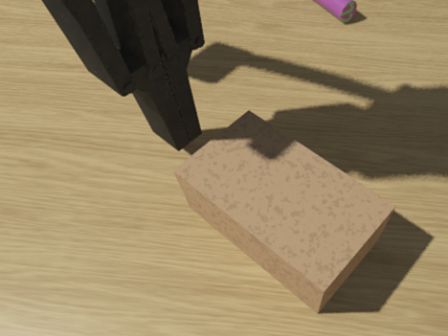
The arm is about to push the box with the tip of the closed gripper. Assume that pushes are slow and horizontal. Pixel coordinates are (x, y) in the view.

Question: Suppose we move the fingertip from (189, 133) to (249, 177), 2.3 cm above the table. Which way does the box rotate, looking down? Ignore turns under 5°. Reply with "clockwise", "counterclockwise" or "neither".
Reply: neither
